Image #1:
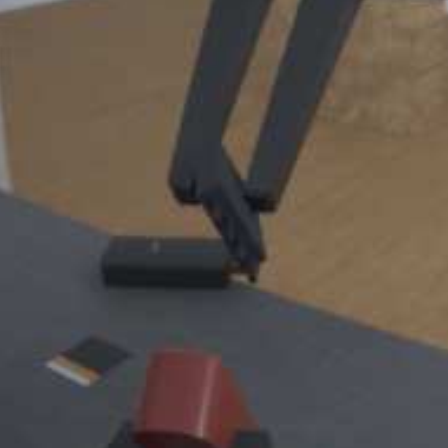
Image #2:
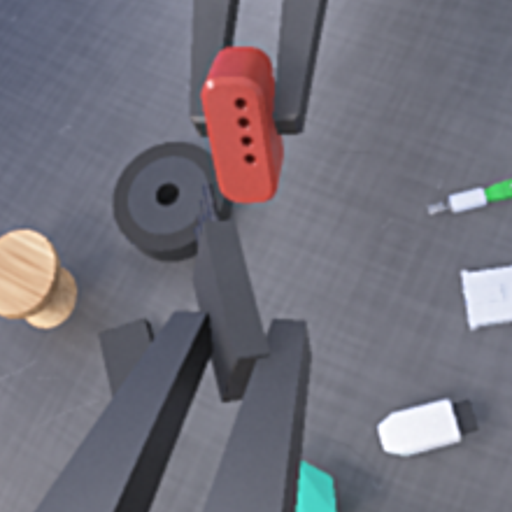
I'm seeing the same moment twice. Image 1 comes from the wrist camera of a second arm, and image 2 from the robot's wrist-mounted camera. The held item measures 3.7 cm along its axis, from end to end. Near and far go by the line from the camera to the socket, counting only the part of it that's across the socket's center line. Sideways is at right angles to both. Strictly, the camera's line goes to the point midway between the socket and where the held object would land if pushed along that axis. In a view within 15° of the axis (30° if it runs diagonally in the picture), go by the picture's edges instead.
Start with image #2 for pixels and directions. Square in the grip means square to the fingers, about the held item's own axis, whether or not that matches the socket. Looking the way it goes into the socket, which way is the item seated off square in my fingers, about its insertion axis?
Clockwise
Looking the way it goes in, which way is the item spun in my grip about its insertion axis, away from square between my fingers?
Clockwise
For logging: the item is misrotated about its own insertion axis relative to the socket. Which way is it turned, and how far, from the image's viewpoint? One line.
clockwise 17.8 degrees
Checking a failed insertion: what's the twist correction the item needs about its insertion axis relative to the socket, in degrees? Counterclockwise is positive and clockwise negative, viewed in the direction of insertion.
17.8°
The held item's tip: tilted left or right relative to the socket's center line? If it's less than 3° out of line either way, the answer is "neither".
left
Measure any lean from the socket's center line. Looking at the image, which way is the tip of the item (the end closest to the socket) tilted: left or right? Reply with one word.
left
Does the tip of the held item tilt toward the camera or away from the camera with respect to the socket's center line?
toward
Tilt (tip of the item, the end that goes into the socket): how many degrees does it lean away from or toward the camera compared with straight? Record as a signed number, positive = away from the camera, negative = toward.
-13.4°
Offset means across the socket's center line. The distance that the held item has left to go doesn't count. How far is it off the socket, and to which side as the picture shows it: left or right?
4.1 mm to the left
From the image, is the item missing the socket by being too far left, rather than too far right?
Yes
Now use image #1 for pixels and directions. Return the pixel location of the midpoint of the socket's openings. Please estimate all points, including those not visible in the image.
(191, 384)
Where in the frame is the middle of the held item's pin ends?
(235, 252)
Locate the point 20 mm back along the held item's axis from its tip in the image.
(229, 207)
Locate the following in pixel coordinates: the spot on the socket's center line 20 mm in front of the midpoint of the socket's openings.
(209, 294)
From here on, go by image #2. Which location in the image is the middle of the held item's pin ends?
(202, 208)
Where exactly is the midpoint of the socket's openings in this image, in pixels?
(245, 132)
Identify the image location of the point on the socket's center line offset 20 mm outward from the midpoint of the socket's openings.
(230, 184)
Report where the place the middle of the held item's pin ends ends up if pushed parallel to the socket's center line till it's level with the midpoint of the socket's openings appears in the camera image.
(228, 128)
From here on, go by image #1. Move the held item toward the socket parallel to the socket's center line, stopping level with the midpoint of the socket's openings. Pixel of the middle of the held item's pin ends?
(210, 382)
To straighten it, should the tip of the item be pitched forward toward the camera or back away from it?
The tip should be pitched back away from the camera.
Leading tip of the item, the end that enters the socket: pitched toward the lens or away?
Toward the lens
